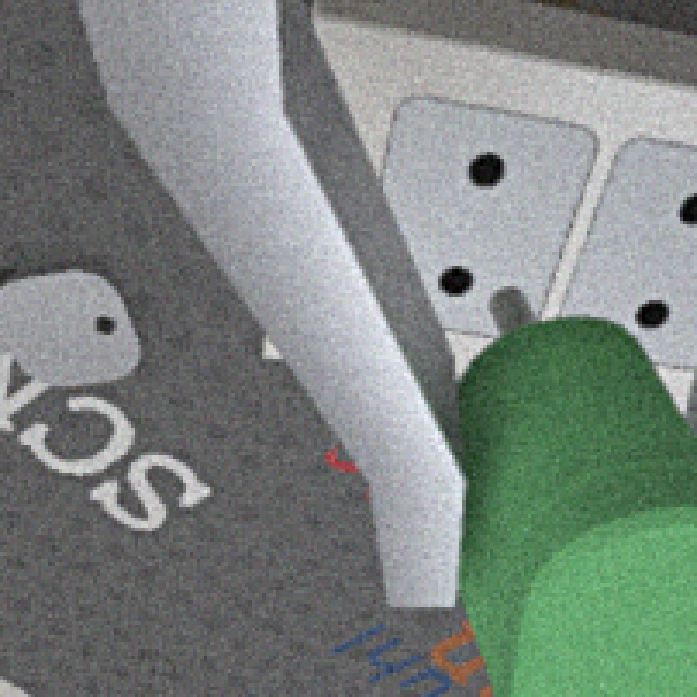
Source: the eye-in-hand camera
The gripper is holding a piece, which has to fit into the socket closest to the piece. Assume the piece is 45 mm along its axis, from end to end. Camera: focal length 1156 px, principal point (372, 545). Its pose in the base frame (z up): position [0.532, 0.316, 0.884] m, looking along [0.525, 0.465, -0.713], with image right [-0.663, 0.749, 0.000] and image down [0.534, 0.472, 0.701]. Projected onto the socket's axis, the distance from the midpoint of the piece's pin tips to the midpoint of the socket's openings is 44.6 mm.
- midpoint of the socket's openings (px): (470, 228)
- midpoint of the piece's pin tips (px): (498, 365)
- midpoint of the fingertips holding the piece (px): (568, 539)
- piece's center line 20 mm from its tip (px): (548, 477)
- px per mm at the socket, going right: 6.6
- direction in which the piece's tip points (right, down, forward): [-0.20, -0.72, 0.67]
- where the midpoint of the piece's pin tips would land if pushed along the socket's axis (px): (475, 188)
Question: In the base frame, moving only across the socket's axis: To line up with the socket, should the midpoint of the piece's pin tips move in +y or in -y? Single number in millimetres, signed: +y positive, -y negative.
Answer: 4.1
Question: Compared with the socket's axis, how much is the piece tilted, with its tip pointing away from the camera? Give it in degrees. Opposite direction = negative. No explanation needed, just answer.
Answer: -4
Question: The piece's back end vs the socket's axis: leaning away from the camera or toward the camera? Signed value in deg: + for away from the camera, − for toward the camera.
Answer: 4
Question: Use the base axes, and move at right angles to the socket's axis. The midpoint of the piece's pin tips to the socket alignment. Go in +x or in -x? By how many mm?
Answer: +x, 5.1 mm
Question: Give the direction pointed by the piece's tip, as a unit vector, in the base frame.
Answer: [0.10, -0.18, -0.98]
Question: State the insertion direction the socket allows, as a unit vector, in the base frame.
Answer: [0.00, 0.00, -1.00]
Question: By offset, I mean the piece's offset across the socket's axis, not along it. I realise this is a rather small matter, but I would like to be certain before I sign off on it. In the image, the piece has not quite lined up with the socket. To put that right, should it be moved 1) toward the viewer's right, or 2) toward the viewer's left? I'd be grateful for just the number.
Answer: 2
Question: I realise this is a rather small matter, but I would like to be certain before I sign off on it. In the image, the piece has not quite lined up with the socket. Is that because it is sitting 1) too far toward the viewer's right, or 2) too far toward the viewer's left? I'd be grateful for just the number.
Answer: 1
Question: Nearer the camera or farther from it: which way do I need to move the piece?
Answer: Farther from it.
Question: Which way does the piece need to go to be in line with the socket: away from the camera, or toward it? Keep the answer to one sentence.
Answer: It needs to go away from the camera.
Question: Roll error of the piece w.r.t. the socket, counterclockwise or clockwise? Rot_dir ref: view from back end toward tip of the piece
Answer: counterclockwise
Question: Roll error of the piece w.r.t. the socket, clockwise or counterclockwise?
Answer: counterclockwise
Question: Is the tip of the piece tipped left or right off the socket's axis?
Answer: left
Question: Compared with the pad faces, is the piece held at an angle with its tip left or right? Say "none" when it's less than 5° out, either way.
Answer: left
